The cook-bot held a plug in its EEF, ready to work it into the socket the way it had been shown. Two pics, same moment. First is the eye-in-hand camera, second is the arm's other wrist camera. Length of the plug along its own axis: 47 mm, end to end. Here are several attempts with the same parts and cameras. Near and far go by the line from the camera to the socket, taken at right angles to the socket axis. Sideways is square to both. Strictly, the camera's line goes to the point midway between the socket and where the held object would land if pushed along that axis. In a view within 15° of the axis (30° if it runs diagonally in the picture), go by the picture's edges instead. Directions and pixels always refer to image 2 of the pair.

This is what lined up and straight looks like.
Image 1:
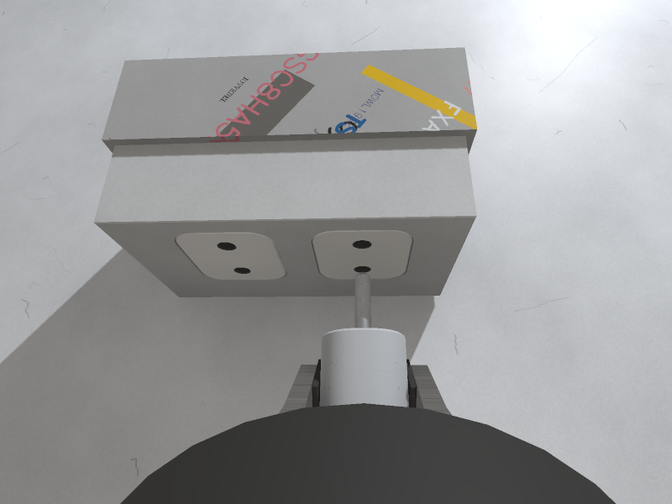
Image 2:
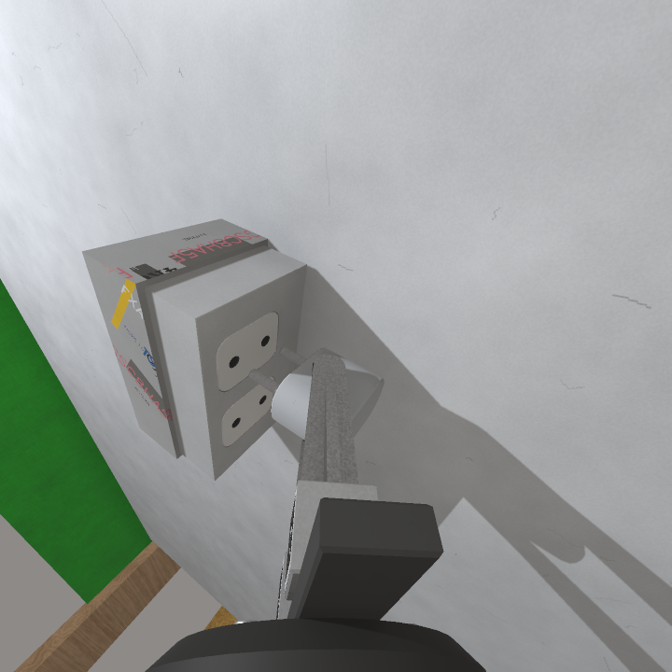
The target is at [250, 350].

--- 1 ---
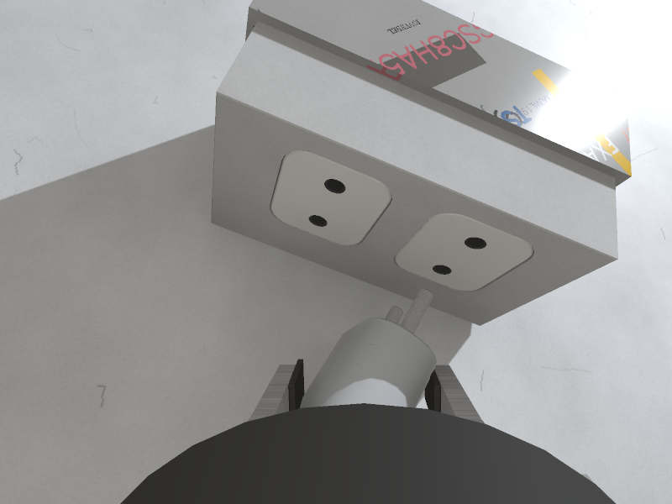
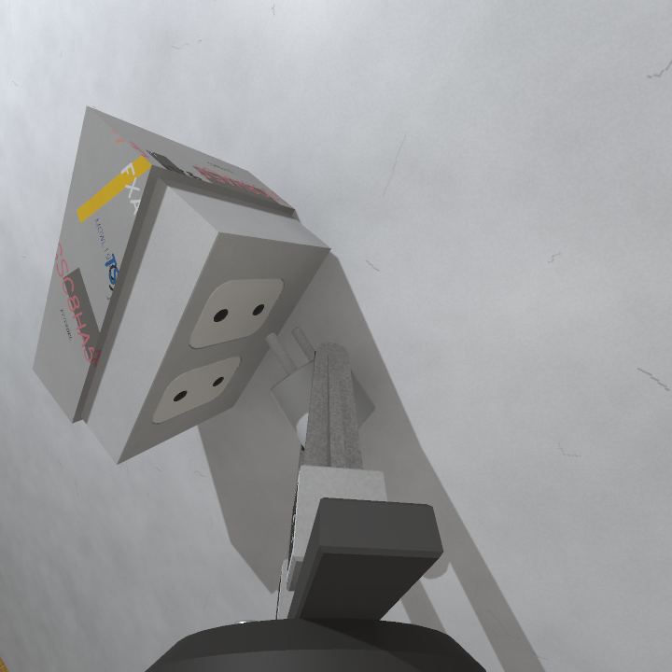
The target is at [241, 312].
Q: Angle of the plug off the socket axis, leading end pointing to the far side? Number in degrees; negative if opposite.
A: -8
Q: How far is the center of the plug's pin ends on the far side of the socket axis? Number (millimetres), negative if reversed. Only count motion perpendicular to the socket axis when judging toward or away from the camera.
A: 17
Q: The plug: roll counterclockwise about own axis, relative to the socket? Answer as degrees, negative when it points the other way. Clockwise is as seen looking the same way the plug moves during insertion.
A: -4
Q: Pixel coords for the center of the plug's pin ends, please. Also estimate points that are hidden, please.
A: [282, 331]
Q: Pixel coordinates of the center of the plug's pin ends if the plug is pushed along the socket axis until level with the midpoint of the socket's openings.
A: [266, 316]
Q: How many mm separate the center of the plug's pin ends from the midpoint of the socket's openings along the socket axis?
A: 10 mm

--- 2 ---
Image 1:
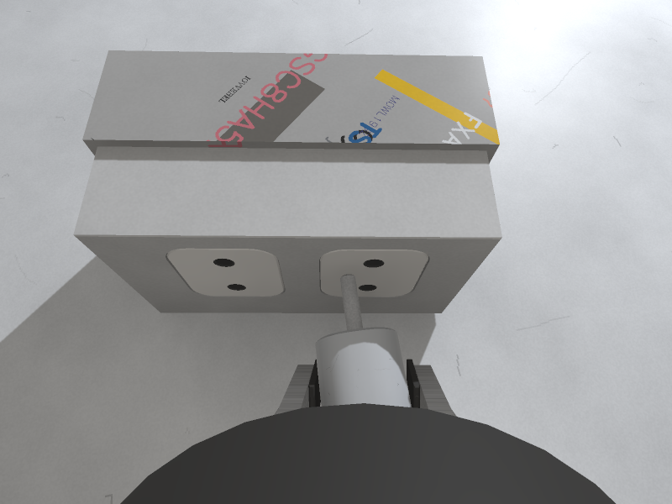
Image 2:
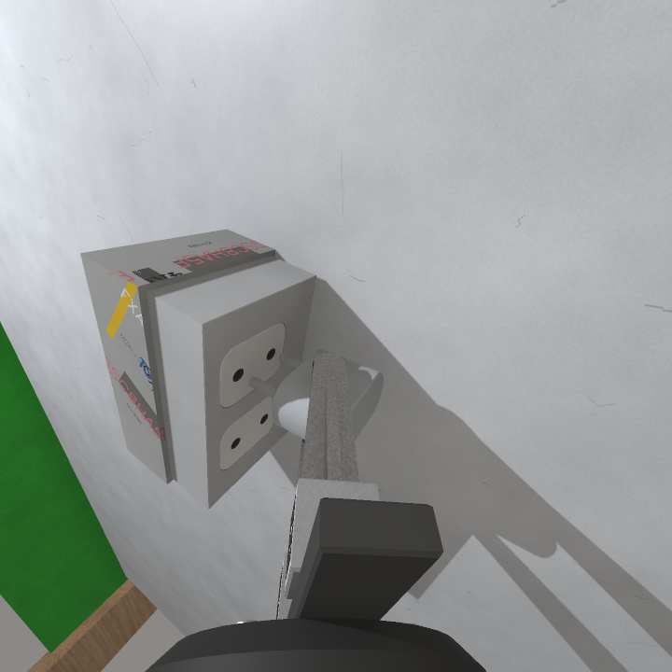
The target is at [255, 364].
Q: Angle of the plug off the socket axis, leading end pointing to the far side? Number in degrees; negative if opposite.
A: 5
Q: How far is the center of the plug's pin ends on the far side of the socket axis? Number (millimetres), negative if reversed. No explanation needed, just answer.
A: 9
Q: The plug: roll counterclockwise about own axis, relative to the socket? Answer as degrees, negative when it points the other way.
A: 6
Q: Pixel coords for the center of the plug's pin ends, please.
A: [267, 368]
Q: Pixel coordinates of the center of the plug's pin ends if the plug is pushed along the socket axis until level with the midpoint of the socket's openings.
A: [265, 367]
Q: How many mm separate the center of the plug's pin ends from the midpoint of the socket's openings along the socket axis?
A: 1 mm

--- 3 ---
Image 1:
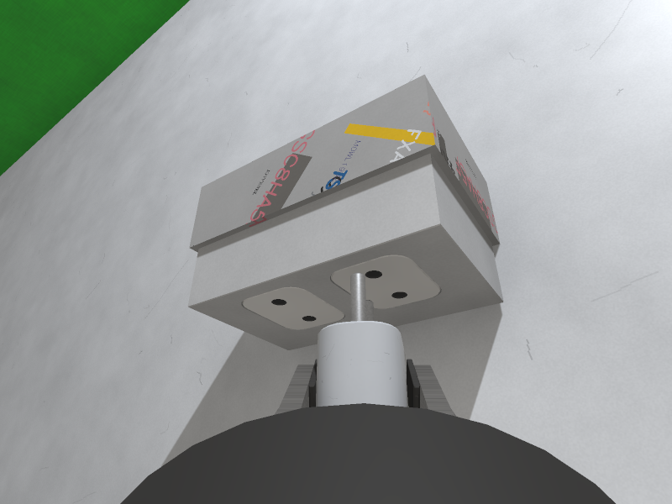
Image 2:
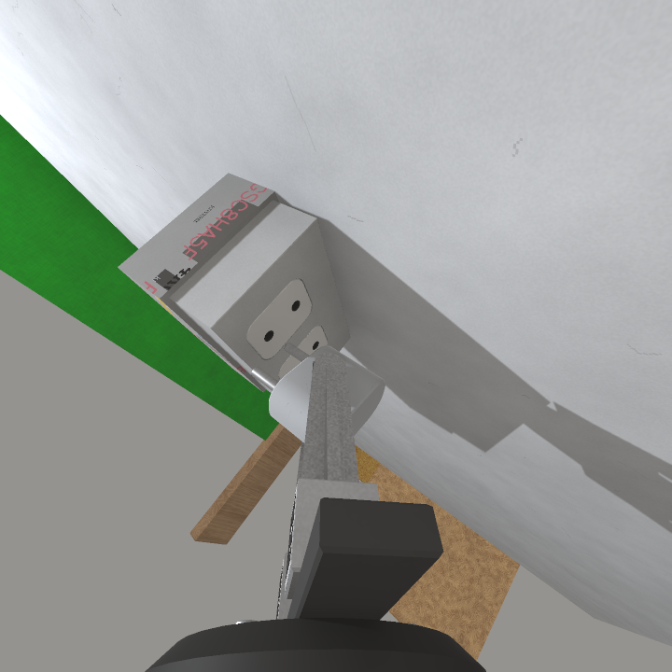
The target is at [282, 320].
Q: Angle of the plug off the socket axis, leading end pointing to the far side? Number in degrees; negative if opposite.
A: 0
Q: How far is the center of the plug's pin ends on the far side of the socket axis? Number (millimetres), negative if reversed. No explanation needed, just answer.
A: -3
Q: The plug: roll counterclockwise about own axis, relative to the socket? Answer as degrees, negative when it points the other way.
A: -22
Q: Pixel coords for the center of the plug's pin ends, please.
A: [271, 357]
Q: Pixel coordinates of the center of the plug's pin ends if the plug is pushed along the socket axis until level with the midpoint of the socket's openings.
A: [258, 348]
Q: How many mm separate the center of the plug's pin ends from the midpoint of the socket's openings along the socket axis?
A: 8 mm

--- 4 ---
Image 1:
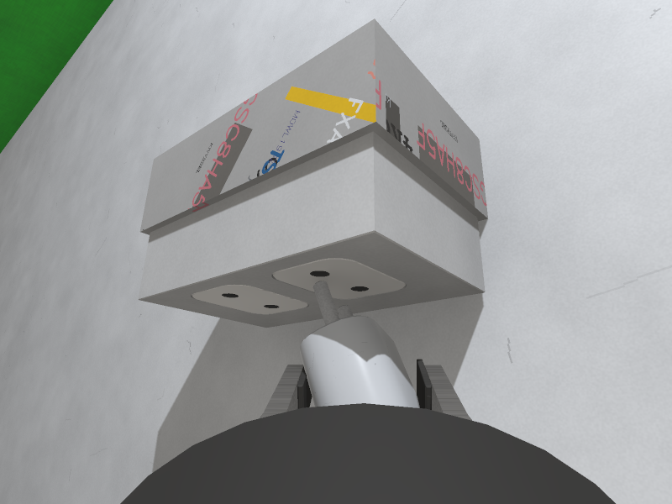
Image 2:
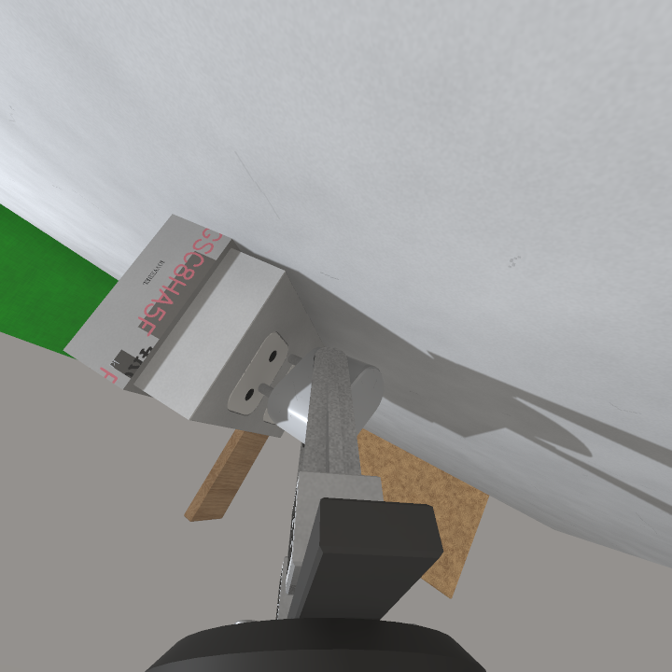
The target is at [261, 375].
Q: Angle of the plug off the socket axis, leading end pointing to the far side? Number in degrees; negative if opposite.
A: 25
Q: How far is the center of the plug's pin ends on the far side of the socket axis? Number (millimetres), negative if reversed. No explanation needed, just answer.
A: 7
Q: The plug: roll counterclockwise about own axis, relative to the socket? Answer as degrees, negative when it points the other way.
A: -18
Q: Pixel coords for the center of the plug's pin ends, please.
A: [276, 372]
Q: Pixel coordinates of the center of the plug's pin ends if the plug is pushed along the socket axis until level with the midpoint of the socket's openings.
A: [272, 370]
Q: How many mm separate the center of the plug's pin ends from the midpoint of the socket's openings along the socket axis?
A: 2 mm

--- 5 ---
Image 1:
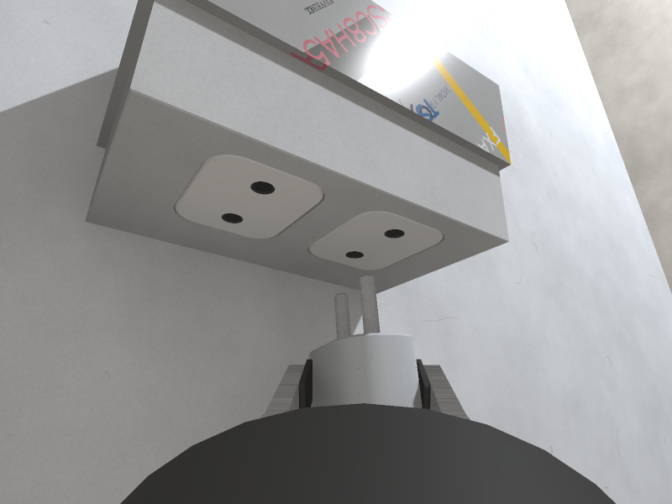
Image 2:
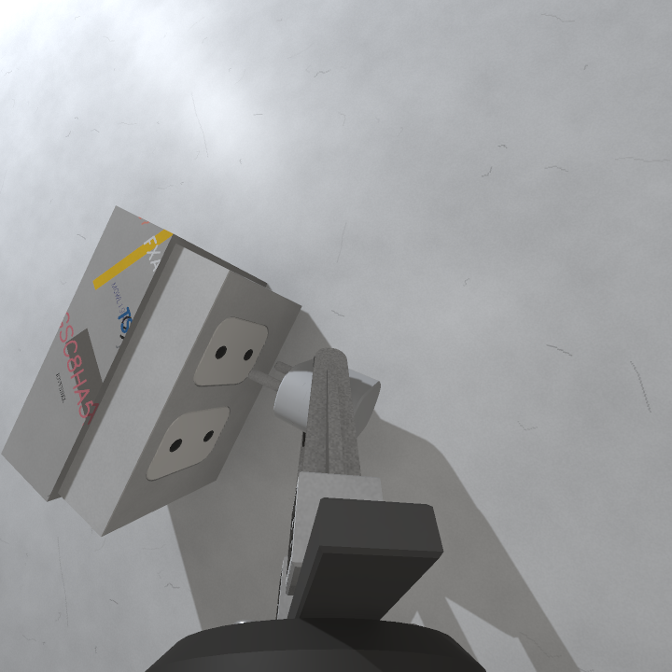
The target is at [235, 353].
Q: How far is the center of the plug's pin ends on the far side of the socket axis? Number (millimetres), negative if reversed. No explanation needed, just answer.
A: 8
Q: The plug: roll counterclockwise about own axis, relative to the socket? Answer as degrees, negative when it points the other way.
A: 12
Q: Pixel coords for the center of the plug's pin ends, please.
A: [264, 369]
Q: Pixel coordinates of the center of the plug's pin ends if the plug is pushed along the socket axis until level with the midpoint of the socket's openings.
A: [245, 357]
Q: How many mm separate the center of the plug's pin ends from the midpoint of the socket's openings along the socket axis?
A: 11 mm
